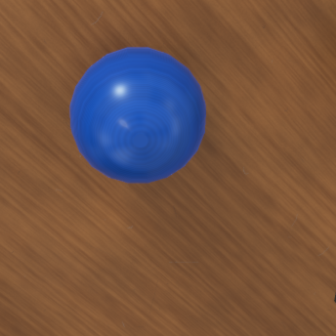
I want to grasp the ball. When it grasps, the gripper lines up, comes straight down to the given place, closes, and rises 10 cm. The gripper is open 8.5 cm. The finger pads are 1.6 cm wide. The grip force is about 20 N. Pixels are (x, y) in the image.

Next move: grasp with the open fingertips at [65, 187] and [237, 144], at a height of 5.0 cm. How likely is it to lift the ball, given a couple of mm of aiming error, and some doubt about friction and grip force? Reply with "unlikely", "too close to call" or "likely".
unlikely
